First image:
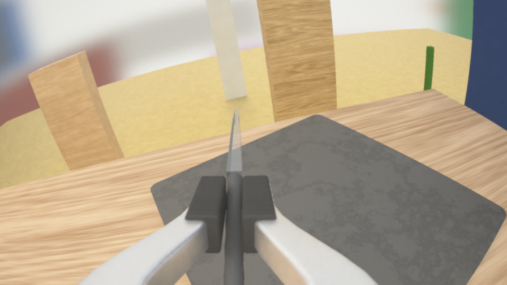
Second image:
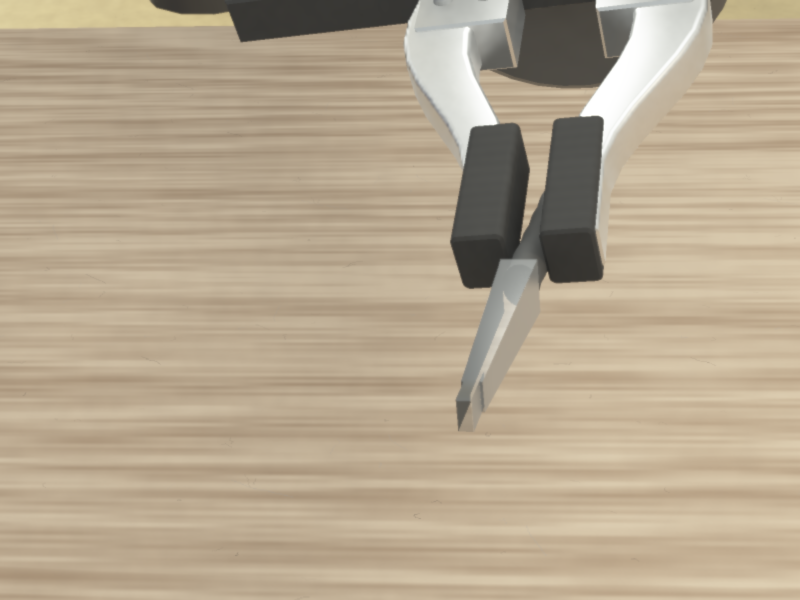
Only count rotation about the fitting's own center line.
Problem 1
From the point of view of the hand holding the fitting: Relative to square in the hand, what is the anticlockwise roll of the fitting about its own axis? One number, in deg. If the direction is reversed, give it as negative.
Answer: 4
